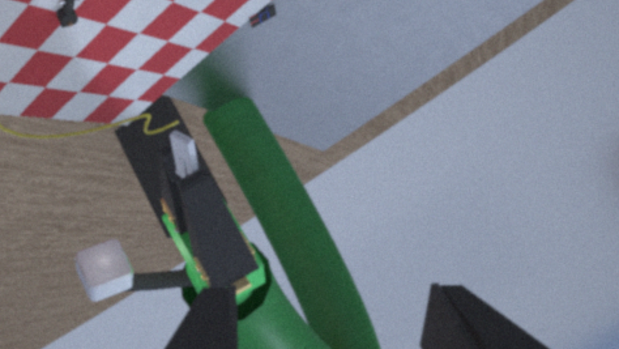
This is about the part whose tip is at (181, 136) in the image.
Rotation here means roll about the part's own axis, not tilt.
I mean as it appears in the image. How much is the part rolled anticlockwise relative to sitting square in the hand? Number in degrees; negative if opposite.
21
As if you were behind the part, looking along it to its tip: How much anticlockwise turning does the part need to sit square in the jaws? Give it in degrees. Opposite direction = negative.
21
